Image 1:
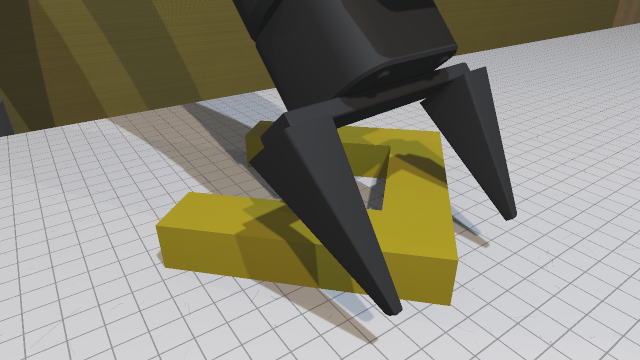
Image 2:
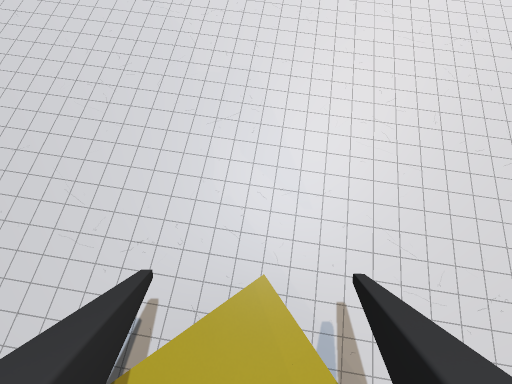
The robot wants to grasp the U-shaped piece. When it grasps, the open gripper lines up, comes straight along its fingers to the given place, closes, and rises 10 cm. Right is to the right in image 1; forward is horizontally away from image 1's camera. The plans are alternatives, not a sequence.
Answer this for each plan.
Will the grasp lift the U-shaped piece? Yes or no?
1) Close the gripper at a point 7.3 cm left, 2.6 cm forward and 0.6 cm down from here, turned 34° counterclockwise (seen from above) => Yes
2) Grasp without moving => No
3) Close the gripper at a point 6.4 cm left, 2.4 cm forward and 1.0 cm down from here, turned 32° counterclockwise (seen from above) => Yes
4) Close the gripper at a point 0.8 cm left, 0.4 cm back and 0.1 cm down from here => No
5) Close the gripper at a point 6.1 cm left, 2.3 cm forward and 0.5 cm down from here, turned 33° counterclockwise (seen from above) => Yes
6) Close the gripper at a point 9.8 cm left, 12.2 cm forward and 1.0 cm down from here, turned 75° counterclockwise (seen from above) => No
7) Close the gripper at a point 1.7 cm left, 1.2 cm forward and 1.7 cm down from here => No
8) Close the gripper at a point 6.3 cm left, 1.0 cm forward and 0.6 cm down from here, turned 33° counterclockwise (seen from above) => Yes
